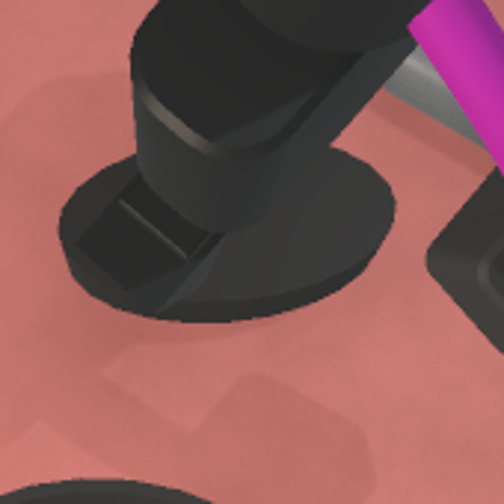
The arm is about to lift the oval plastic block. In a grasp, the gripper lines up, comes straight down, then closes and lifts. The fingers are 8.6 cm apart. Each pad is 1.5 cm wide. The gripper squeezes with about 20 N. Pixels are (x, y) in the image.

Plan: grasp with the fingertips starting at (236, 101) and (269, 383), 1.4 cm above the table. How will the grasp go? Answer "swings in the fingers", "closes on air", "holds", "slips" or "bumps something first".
holds
